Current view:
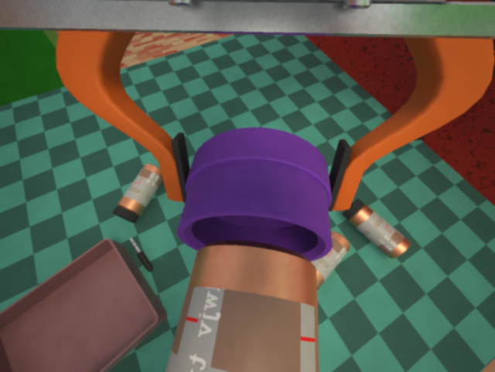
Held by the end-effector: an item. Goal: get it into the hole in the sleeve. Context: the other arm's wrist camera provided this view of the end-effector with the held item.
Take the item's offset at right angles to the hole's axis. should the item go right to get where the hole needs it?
no
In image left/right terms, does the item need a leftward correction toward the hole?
Yes
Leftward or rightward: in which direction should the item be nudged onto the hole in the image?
Leftward
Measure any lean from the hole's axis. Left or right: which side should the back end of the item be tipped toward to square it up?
Right
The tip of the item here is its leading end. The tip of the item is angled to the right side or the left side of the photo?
It is angled to the right side.
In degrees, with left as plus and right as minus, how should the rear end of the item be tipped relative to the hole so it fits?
-3°
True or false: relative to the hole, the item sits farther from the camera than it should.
True
